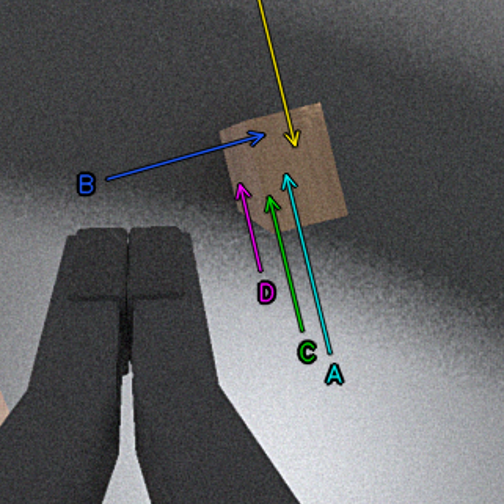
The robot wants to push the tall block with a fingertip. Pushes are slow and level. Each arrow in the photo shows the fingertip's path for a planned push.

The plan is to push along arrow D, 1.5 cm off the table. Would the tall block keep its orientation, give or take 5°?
No.
